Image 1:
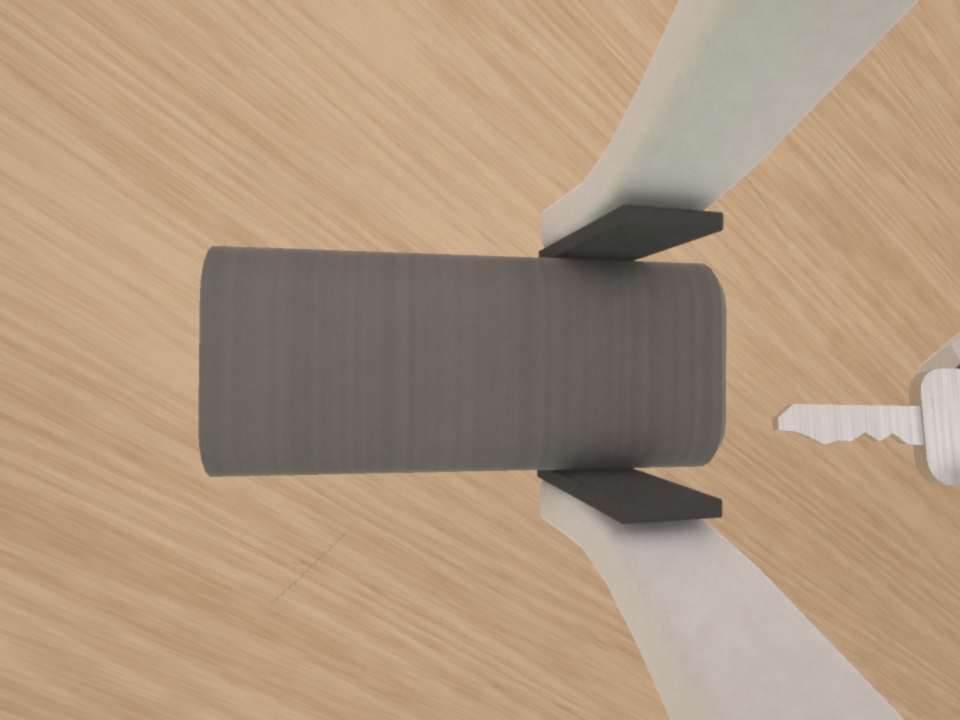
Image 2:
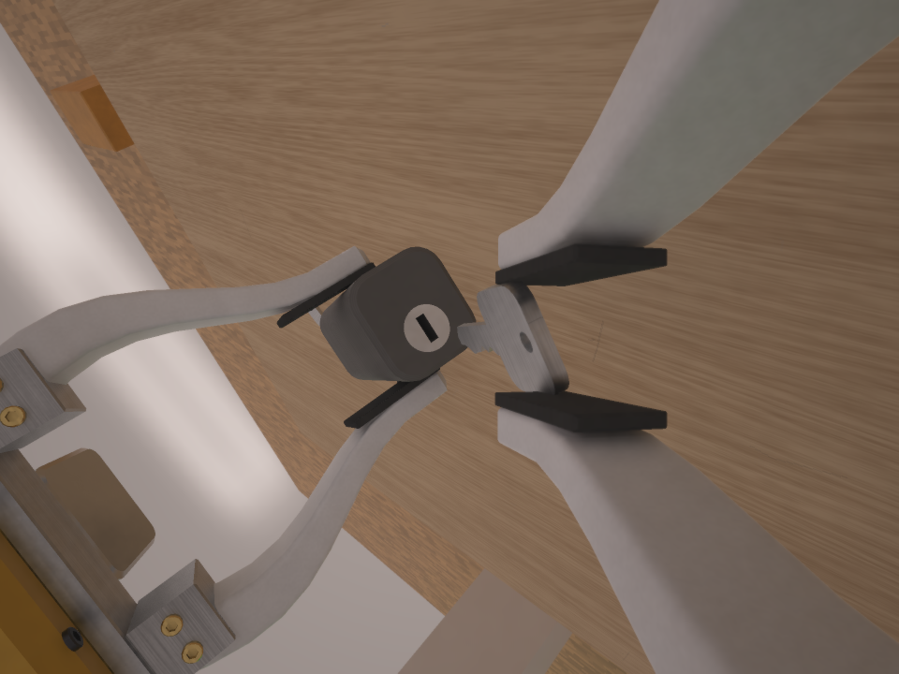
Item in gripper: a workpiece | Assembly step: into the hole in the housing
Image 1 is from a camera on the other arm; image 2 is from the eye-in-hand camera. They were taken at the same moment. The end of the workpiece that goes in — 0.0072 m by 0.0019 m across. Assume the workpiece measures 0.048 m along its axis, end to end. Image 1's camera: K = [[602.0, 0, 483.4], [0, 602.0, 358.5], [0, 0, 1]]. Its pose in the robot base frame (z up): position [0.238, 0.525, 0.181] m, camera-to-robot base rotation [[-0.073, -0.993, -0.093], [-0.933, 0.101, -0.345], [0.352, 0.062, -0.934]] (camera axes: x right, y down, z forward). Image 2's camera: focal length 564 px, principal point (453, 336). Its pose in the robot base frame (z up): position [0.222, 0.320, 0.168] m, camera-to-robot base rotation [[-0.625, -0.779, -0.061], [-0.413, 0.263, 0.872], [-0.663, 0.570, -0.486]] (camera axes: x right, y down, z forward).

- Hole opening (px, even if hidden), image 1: (684, 393)
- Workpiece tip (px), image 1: (775, 424)
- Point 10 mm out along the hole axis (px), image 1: (737, 393)
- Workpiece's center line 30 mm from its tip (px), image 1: (934, 426)
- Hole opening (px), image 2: (427, 328)
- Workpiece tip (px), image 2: (463, 338)
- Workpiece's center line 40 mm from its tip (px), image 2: (525, 338)
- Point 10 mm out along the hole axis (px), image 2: (438, 324)
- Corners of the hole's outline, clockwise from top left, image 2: (415, 318), (423, 313), (438, 337), (430, 342)
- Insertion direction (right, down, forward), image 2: [-0.33, 0.07, 0.94]
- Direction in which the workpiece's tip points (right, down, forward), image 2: [-0.26, 0.00, 0.97]
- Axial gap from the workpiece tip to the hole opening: 18.1 mm
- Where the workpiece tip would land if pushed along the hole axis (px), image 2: (440, 342)
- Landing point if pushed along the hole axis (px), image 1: (681, 425)
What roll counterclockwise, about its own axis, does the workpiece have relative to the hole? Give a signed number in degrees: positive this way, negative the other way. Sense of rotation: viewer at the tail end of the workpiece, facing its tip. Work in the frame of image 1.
-8
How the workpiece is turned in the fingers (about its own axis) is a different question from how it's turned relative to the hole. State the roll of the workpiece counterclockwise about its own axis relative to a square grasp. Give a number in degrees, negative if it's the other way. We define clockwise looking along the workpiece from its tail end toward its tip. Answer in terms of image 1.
+26
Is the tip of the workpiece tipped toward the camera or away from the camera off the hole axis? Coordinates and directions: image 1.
Away
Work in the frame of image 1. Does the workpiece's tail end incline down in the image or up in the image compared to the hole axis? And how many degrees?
Down, 1°
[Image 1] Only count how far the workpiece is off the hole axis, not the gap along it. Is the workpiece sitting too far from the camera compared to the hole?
Yes
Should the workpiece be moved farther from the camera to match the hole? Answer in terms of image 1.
No
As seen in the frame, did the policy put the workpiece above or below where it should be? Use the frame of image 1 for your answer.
Below
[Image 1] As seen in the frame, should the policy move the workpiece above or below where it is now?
Above
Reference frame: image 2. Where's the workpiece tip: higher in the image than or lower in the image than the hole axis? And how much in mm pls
Lower, 4.8 mm
